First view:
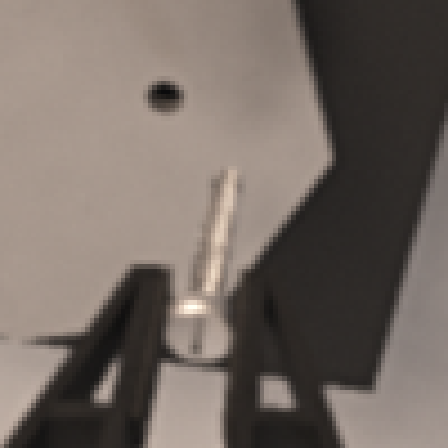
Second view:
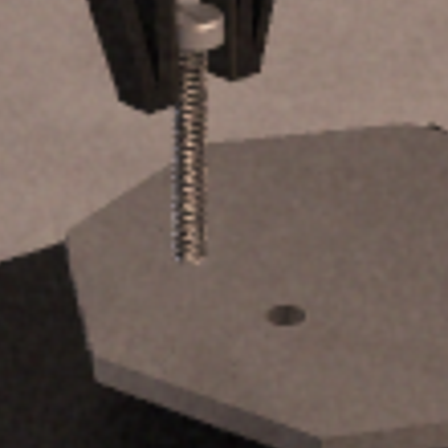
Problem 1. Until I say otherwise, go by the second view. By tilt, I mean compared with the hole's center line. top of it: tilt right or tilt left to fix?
left

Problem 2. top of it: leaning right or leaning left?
right

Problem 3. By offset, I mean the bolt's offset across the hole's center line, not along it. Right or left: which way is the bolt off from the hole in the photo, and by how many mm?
Left, 11.2 mm
